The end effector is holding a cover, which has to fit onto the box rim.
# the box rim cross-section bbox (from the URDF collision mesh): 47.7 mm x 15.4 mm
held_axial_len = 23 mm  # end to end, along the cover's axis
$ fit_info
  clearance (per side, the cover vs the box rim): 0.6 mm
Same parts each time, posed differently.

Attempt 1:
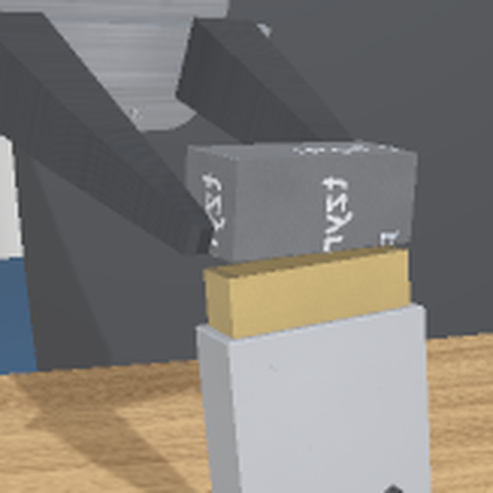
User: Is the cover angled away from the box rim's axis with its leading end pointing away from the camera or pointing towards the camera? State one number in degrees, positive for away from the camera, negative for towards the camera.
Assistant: 3

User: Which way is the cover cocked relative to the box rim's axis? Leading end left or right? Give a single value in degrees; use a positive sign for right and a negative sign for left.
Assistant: -7

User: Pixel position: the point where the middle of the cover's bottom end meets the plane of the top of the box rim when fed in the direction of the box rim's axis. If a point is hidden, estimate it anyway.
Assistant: [301, 258]

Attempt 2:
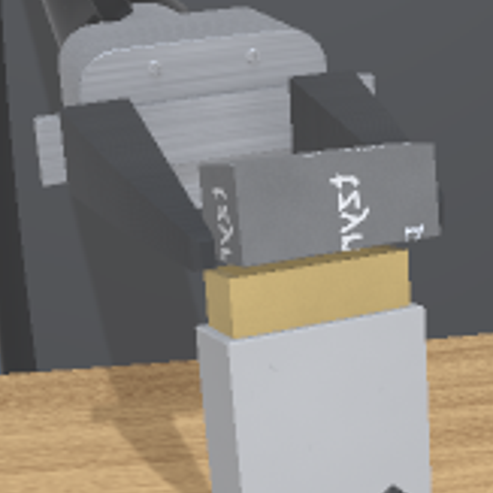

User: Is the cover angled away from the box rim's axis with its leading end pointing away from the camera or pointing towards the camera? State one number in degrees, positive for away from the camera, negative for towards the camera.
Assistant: -2

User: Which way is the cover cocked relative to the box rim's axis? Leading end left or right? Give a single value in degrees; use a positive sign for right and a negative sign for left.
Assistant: 1

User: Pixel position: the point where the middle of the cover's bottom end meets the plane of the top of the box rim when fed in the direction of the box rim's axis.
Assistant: [325, 256]

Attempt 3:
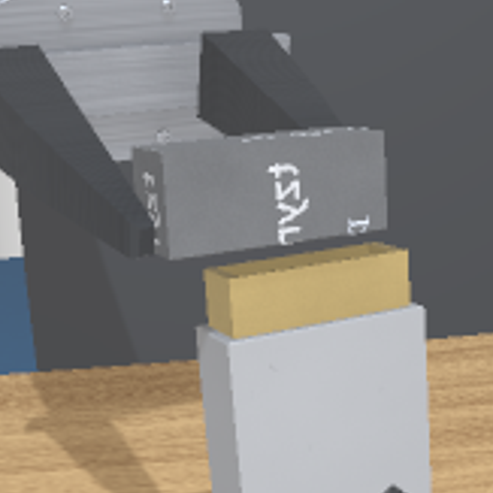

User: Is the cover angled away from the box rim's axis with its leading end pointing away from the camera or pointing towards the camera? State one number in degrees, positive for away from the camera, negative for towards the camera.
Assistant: 1

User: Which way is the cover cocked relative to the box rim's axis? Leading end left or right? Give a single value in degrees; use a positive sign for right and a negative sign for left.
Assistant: -1

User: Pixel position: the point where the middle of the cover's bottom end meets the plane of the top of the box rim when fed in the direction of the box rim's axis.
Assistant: [266, 271]
